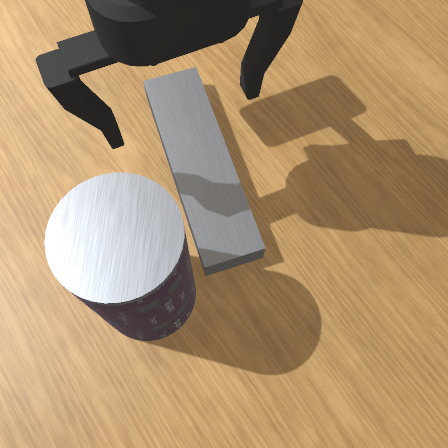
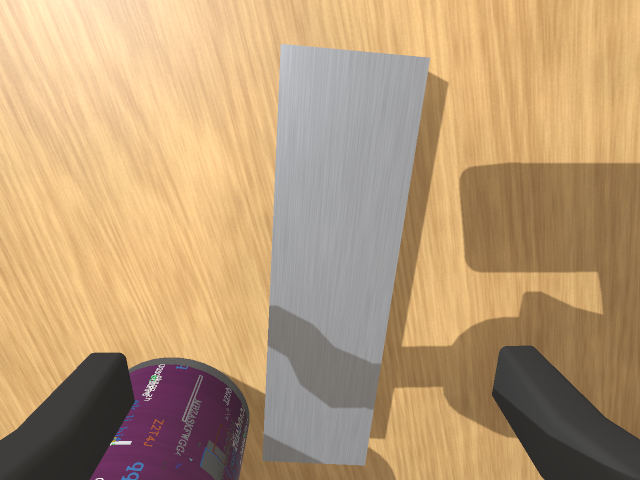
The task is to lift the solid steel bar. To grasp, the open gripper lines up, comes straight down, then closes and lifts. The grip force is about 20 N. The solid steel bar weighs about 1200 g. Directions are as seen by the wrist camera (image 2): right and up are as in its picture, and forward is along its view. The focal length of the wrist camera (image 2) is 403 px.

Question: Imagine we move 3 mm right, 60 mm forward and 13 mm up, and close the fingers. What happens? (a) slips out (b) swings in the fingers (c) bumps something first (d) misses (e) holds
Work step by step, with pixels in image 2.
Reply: Open fingertips: (212, 289) and (433, 286)
Their height above the table: 13 mm
Way in: clear.
The fingers overlap it by 9 mm from their tips.
Width at the pads: 44 mm
Once gripped, the pads press on it about 5° from head-on.
Weight: about 1200 g
Center of mass: (329, 282), 1 mm horizontally from the middle of where it's gripped
The pads can hold that.
Answer: e
